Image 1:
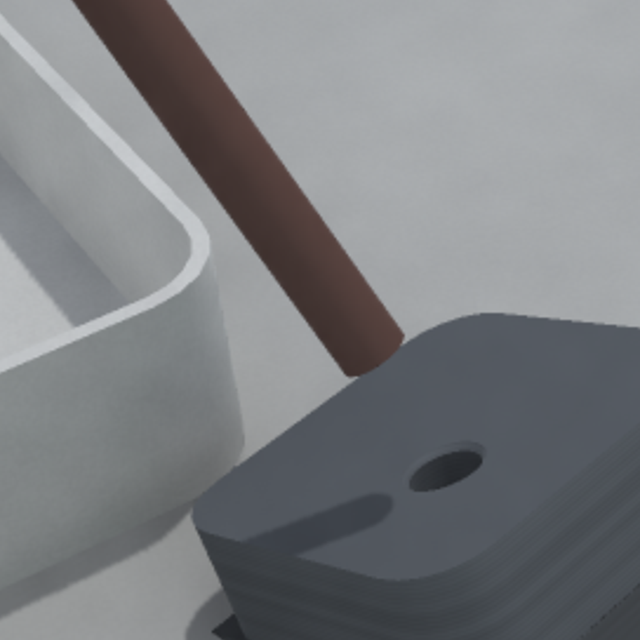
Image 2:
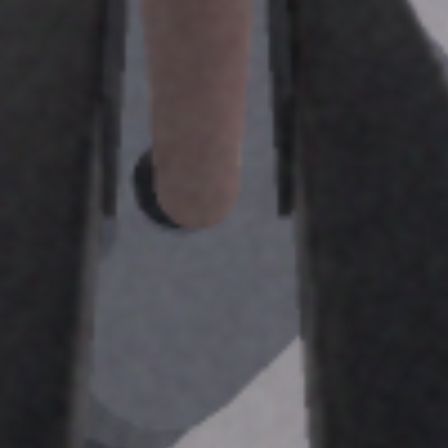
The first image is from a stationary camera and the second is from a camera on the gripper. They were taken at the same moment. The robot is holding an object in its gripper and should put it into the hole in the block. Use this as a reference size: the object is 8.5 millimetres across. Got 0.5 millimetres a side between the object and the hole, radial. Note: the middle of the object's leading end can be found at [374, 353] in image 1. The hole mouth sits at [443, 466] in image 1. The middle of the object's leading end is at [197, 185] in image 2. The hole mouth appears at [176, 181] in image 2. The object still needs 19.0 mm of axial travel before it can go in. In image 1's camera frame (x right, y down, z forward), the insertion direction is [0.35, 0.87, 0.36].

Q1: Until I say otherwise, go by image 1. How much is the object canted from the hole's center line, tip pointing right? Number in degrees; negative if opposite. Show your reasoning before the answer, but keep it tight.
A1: Tip at [374, 353]
30 mm back along its center line: [229, 152]
If it were straight, that would be at [281, 126]
The difference has a component of 58.6 px left
At about 8.84 px/mm, that's 58.6 / 8.84 = 6.6 mm
Its tail end leans asin(6.6 / 30) = 13° that way, so its tip points right
Answer: +13
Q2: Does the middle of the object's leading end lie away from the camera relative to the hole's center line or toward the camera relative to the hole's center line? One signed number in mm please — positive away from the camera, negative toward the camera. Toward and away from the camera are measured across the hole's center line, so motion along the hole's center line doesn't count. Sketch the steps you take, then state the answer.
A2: Image 1: tip at [374, 353], hole at [443, 466]
Image 2: tip at [197, 185], hole at [176, 181]
Let g be the gap along the axis, d the offset away from image 1's camera, and s the offset to the right in image 1
s ≈ -2.6 mm
In image 1 it looks 15.3 mm out along the axis: 0.9 g + 0.43 d = 15.3
In image 2 it looks 1.7 mm across the axis (down is positive): -0.8 d + 0.6 s = 1.7
Solving: g = 18.9 mm, d = -4.1 mm
Answer: -4.1
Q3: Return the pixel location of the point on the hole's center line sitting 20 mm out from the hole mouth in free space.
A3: [386, 326]
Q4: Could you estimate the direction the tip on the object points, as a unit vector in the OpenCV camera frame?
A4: [0.55, 0.77, 0.33]
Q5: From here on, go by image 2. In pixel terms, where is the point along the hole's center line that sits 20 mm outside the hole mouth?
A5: [218, 140]
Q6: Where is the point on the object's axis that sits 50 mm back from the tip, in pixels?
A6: [197, 61]
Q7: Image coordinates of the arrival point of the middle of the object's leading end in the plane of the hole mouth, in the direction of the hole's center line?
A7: [158, 223]
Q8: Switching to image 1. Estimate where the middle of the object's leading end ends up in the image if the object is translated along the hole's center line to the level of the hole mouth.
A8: [428, 488]
